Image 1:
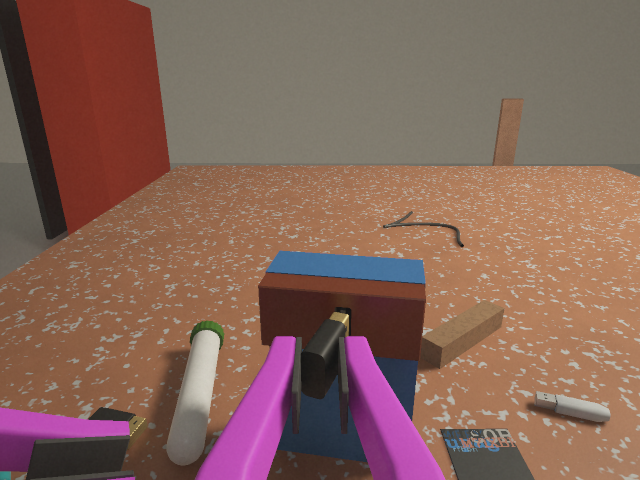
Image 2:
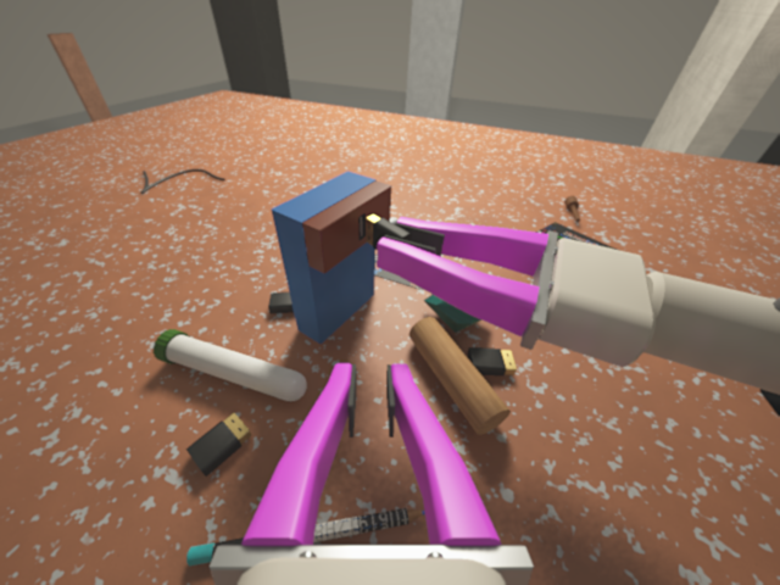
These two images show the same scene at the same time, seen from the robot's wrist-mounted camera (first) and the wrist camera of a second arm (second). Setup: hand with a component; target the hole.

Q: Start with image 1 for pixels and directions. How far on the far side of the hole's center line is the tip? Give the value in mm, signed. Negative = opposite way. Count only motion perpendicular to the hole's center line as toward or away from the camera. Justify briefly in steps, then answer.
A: Image 1: tip at (340, 331), hole at (342, 325)
Image 2: tip at (369, 228), hole at (362, 227)
Let g be the gap along the axis, d the offset away from image 1's camera, and s the offset to the right in image 1
s ≈ -0.2 mm
In image 1 it looks 2.7 mm out along the axis: 0.54 g + 0.84 d = 2.7
In image 2 it looks 5.4 mm out along the axis: 0.85 g + 0.24 d + 0.47 s = 5.4
Solving: g = 6.8 mm, d = -1.1 mm
Final answer: -1.1
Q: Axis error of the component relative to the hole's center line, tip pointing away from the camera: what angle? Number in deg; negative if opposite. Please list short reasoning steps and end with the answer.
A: Tip at (340, 331)
30 mm back along its center line: (316, 370)
If it were straight, that would be at (331, 372)
The difference has a component of 2.3 px away from the camera
At about 2.03 px/mm, that's 2.3 / 2.03 = 1.1 mm
Its tail end leans asin(1.1 / 30) = 2° that way, so its tip points toward the camera
Final answer: -2
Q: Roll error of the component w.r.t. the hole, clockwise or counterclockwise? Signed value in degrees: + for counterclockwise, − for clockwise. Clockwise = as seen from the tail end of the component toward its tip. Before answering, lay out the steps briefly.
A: Across its tip, its midline runs from (332, 329) to (348, 332)
Matched to the hole, that would run from (332, 329) to (348, 332)
So it's rolled about 0°
Final answer: 0
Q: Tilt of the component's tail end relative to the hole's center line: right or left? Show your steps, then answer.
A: Tip at (340, 331)
30 mm back along its center line: (316, 370)
If it were straight, that would be at (331, 372)
The difference has a component of 15.5 px left
At about 2.51 px/mm, that's 15.5 / 2.51 = 6.2 mm
Its tail end leans asin(6.2 / 30) = 12° that way, so its tip points right
Final answer: Left
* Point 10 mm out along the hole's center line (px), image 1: (339, 337)
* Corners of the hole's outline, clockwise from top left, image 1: (334, 306), (351, 308), (350, 343), (334, 342)
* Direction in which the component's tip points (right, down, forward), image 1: [0.37, -0.34, 0.86]
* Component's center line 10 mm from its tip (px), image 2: (379, 234)
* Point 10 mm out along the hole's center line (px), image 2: (373, 231)
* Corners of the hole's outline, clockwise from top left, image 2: (358, 216), (365, 212), (365, 236), (359, 241)
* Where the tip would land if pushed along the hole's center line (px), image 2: (362, 225)
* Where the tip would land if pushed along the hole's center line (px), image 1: (342, 323)
